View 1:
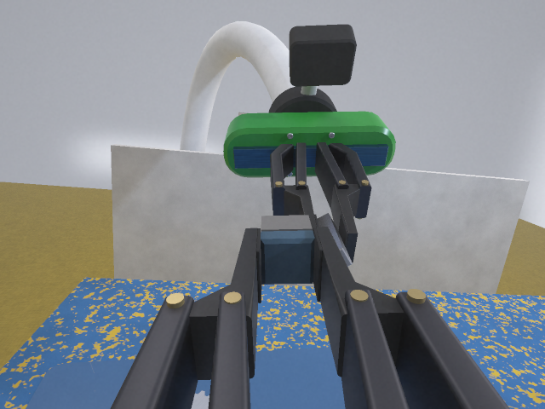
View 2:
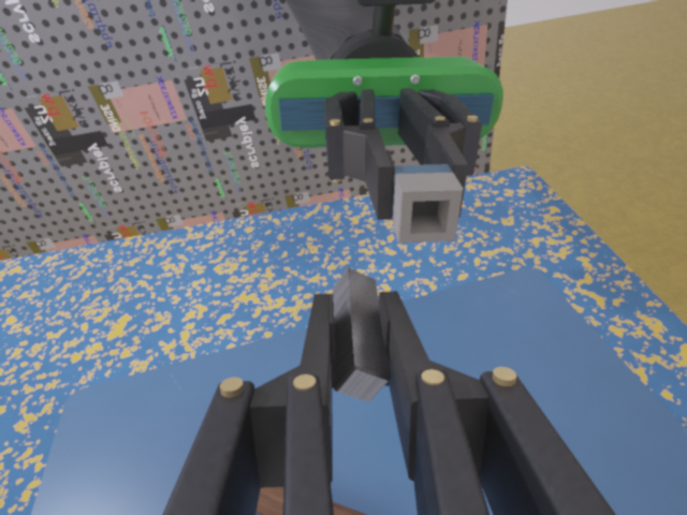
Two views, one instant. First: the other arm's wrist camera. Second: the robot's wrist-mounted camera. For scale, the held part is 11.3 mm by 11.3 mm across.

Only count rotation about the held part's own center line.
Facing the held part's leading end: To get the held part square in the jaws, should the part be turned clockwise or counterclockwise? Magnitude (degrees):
clockwise, 30 degrees

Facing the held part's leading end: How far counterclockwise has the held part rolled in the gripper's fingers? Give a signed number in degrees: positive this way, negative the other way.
30

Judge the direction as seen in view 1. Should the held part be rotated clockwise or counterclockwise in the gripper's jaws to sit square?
clockwise

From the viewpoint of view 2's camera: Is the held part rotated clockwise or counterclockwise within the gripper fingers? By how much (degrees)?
clockwise, 30 degrees
